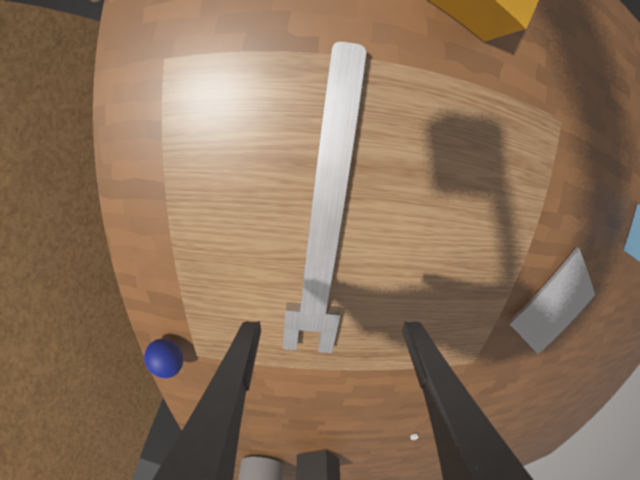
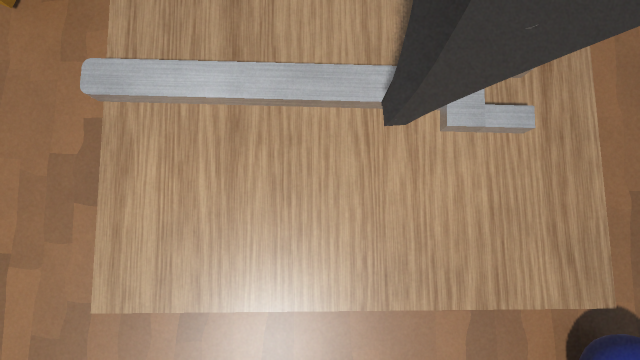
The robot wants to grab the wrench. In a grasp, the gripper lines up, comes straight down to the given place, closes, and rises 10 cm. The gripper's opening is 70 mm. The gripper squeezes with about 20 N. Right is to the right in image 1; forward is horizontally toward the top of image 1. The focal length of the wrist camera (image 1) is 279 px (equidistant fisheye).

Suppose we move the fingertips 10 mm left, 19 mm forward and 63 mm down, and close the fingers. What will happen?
It's held firmly, and lifts cleanly.

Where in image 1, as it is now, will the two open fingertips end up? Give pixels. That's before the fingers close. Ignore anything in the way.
(258, 237) and (366, 239)
